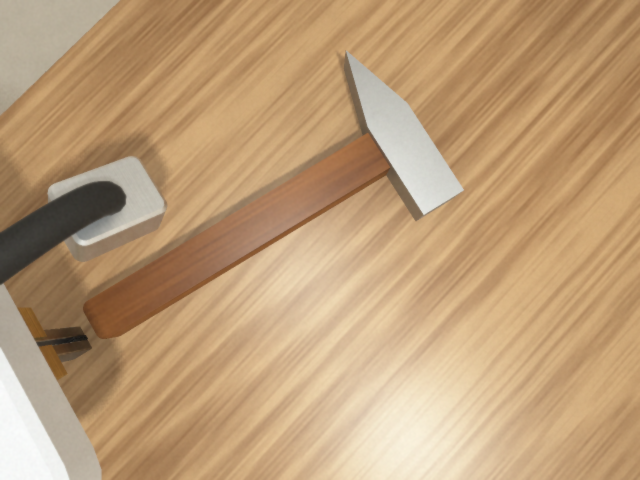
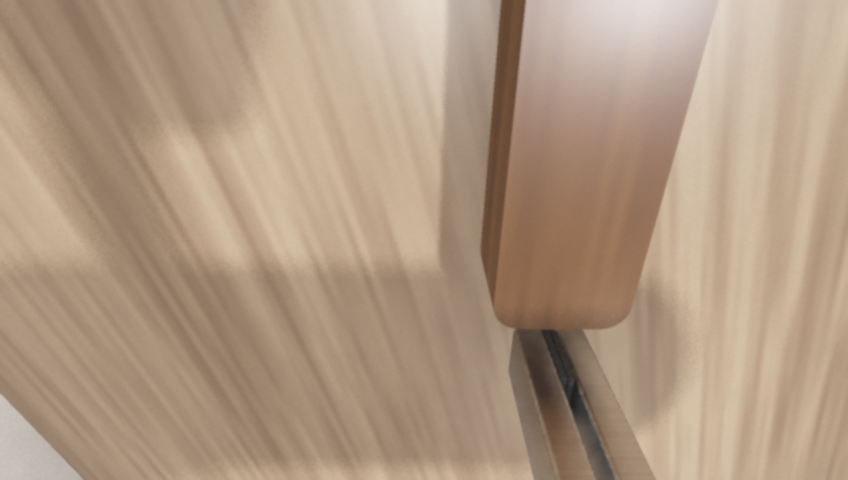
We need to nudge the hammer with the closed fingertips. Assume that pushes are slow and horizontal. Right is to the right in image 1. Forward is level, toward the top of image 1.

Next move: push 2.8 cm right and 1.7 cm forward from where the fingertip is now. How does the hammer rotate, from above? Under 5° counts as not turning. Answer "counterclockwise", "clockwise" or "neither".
neither
